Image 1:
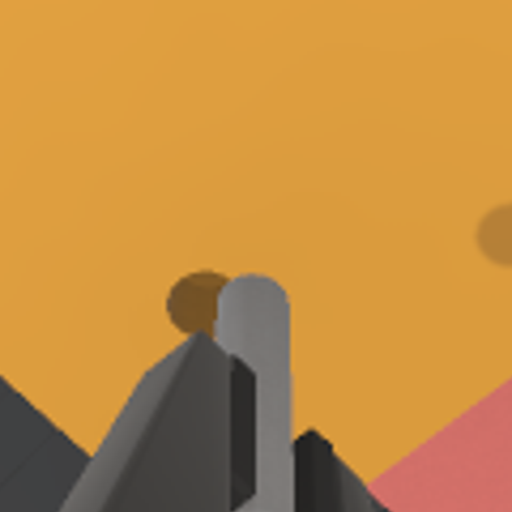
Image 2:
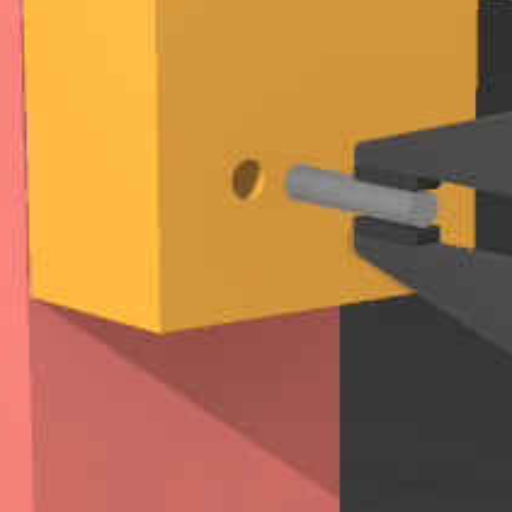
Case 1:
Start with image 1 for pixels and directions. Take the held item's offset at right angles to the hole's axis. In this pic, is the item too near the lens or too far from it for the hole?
Too near
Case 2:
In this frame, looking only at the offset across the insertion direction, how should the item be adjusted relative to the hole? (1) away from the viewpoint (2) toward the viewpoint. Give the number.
1
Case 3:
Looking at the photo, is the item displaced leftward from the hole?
No
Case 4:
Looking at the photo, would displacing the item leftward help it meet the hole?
Yes
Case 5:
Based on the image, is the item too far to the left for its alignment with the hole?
No
